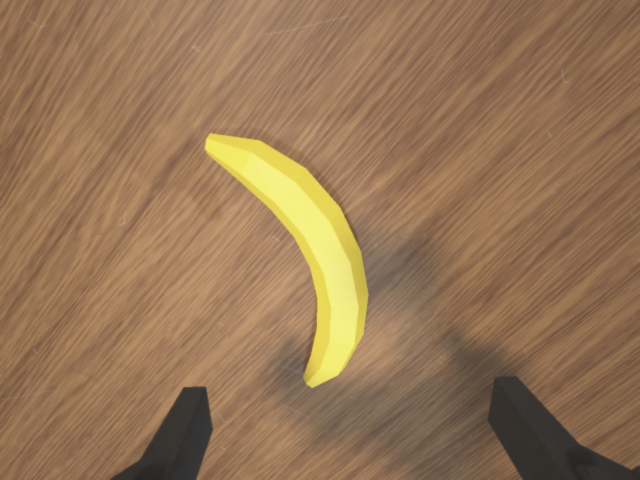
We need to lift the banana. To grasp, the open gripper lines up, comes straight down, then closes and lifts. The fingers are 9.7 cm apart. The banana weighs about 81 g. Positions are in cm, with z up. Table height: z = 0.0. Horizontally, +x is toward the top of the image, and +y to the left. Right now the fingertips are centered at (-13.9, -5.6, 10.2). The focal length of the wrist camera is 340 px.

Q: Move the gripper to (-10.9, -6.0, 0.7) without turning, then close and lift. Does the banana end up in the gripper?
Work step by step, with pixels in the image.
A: Open fingertips: (257, 240) and (424, 235)
Their height above the table: 0.7 cm
Way in: clear.
The fingers overlap it by 1.9 cm from their tips.
Width at the pads: 3.7 cm
Once gripped, the pads press on it head-on.
Weight: about 81 g
Center of mass: (317, 264), 1.5 cm horizontally from the middle of where it's gripped
The pads can hold that.
Answer: Yes.

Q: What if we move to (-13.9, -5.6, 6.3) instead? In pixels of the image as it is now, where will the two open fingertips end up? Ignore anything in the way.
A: (234, 342) and (449, 335)

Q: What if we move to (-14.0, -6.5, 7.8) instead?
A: (248, 365) and (483, 357)

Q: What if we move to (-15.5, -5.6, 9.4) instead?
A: (220, 426) and (474, 418)

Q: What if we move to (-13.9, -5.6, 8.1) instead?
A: (224, 369) and (465, 361)

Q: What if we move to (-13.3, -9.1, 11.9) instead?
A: (309, 439) and (639, 428)

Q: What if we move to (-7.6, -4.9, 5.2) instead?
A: (211, 198) and (440, 191)

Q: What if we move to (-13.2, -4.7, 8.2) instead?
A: (197, 355) and (444, 347)
